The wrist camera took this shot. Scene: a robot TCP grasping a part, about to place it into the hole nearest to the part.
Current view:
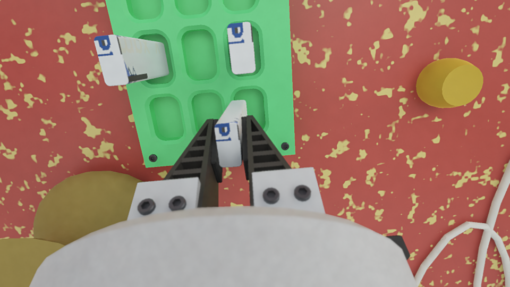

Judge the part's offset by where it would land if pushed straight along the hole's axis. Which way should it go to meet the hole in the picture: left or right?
Right
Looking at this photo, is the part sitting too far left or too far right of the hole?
It's sitting too far left.
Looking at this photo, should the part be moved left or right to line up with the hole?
It should be moved right.
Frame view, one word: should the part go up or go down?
up
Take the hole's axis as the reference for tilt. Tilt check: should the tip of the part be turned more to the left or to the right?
left
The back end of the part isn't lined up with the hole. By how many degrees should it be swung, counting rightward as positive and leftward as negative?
+2°
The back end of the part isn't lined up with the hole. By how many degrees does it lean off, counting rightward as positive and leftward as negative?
-2°
